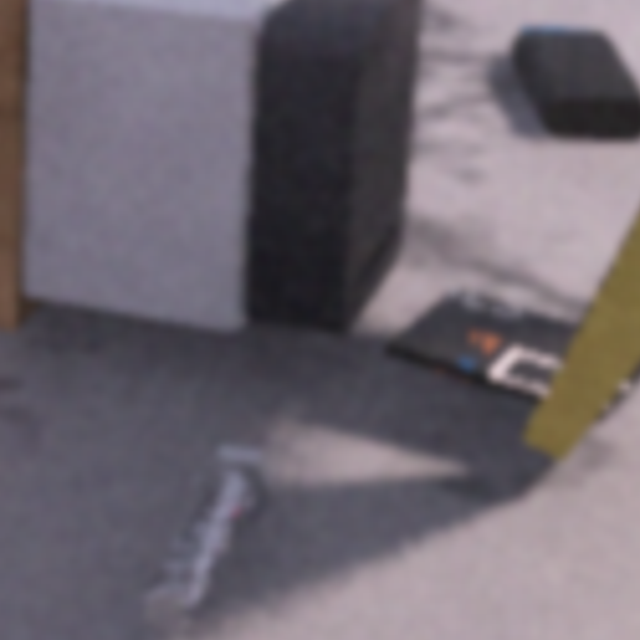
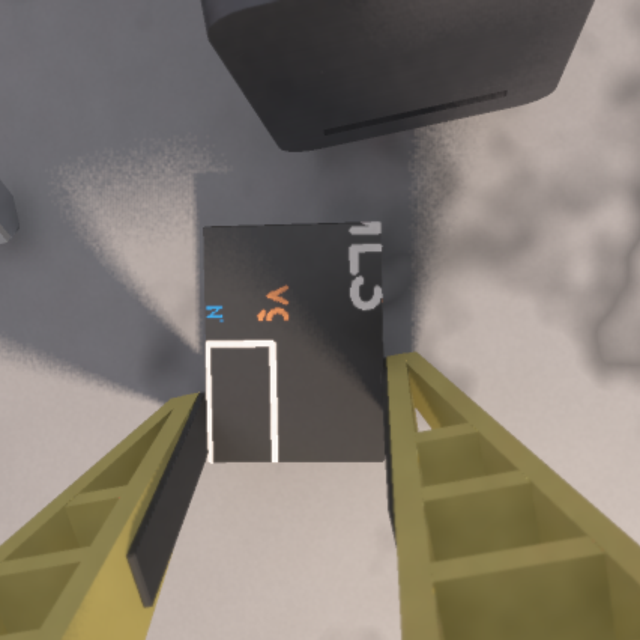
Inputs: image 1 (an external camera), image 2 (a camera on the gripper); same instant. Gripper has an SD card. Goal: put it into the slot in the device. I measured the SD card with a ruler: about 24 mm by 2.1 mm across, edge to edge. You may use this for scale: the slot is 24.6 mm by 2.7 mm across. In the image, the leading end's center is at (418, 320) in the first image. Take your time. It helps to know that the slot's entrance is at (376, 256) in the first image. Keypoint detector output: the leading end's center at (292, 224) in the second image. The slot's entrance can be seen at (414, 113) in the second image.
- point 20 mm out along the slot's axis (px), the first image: (508, 277)
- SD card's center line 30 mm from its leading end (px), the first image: (620, 381)
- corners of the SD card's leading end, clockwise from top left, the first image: (385, 342), (452, 286), (450, 299), (383, 355)
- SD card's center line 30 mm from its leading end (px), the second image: (296, 446)
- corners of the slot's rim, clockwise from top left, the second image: (322, 130), (507, 89), (505, 96), (324, 135)
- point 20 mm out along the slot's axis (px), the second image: (442, 261)
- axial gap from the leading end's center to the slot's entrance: 0.011 m
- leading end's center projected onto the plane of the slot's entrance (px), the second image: (277, 145)
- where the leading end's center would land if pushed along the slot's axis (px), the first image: (344, 307)

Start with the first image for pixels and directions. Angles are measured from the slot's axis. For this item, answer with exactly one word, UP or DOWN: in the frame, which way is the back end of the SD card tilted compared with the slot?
DOWN

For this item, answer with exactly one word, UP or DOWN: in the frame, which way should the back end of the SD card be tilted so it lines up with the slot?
UP

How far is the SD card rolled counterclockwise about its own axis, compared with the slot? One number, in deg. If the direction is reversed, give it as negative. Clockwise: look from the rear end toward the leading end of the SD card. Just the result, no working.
0.0

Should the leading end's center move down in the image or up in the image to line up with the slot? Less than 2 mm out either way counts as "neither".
up

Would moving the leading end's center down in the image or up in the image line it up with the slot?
up

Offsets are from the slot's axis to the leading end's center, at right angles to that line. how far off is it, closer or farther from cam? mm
closer, 17 mm

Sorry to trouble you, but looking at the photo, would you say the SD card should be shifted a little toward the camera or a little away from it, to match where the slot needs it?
away

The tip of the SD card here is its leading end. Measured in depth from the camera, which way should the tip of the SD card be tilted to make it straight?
Toward the camera

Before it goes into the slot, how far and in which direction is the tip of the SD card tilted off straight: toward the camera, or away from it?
7.9° away from the camera

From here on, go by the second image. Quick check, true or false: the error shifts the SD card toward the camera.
False

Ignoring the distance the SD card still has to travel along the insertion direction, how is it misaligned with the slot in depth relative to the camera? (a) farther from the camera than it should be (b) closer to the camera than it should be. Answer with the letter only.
a

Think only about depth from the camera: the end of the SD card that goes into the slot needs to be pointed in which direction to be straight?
Away from the camera
